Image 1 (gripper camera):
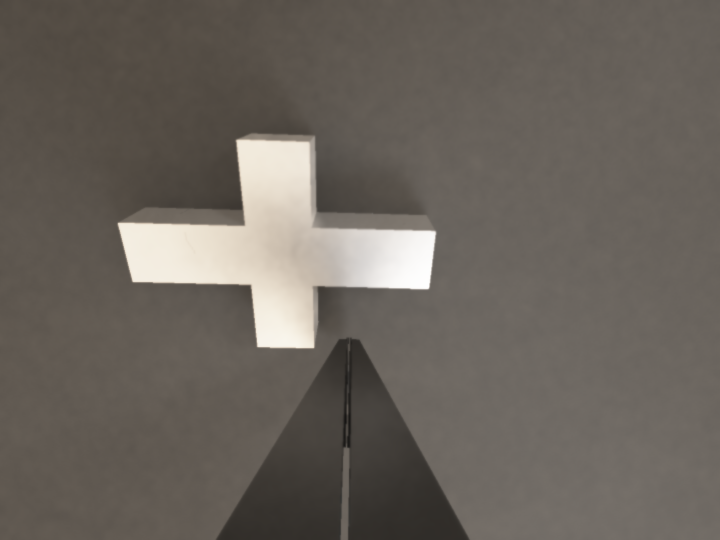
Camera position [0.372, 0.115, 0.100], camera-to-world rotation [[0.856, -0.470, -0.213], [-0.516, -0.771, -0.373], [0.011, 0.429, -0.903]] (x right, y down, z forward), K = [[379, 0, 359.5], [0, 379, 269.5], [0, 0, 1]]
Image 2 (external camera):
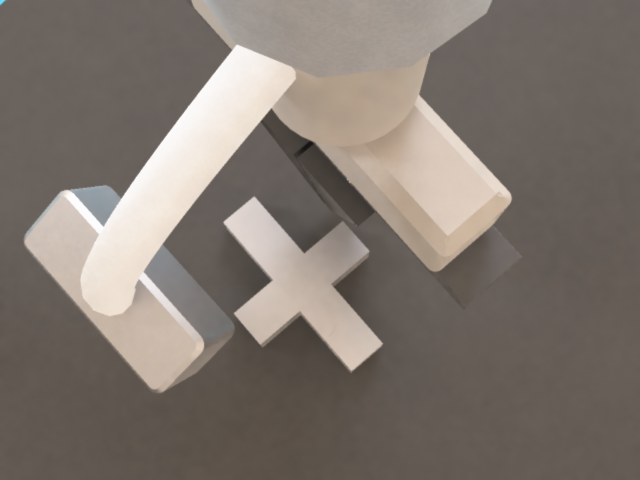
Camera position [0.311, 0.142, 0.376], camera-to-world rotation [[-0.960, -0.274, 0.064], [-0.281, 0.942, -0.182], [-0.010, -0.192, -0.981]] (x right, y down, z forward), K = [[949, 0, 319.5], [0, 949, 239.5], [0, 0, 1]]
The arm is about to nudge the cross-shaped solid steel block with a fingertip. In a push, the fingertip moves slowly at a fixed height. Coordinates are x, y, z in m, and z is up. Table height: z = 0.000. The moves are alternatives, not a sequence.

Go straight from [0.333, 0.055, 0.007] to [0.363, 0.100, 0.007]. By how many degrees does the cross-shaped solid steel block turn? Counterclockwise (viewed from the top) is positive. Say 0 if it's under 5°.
46

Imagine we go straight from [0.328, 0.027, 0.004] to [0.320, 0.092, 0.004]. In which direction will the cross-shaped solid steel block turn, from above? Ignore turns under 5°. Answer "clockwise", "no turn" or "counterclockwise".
clockwise

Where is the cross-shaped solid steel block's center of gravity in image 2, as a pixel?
[302, 284]

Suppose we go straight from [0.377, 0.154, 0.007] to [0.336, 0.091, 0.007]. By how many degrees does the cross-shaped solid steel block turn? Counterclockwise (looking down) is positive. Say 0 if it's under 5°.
0

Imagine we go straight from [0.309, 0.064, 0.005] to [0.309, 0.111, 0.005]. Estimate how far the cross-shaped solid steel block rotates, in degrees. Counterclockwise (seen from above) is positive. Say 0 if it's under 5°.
-34

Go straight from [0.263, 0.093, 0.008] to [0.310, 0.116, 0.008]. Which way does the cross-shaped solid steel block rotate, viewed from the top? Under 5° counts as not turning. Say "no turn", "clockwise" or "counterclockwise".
clockwise

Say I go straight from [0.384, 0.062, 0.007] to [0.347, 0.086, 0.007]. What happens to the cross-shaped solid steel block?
It slides along with almost no turn.

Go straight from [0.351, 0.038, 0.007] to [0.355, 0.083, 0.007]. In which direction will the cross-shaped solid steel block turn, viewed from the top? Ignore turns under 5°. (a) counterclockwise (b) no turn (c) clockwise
a

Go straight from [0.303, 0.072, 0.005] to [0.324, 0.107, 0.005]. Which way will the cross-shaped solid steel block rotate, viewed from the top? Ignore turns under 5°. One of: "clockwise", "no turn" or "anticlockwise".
clockwise

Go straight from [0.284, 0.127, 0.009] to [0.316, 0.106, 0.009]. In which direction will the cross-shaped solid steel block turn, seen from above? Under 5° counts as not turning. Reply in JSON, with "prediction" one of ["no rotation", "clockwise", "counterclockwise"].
{"prediction": "no rotation"}

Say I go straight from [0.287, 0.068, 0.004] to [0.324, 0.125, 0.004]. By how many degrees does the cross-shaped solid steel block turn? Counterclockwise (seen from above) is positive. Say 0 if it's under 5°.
-43
